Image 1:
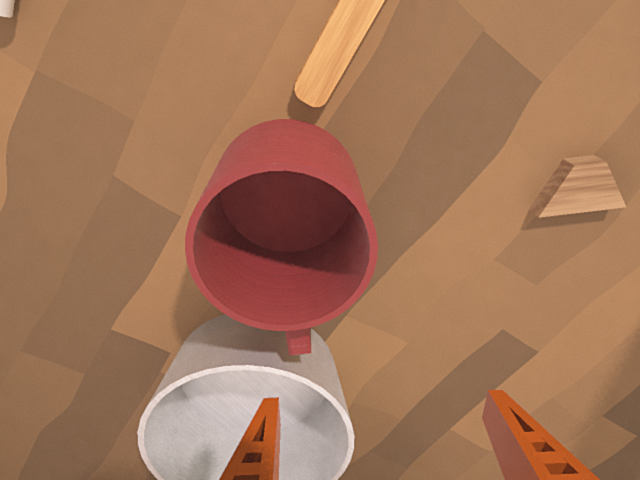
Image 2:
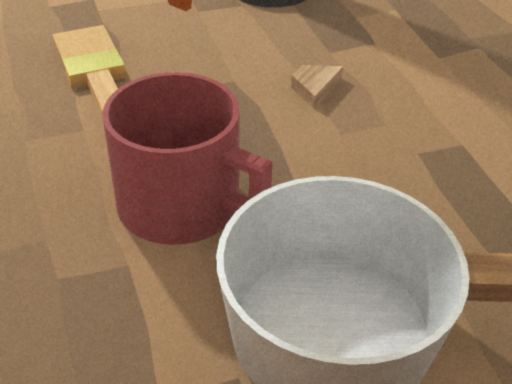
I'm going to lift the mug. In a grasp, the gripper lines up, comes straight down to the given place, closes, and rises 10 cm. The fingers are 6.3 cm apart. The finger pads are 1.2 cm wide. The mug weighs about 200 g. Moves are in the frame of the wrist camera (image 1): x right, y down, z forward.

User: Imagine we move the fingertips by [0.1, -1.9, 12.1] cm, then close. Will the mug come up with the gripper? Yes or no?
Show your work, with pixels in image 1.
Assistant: Open fingertips: [300, 297] and [410, 294]
Their height above the table: 3.4 cm
Way in: a finger hits the mug at [291, 322].
Answer: No
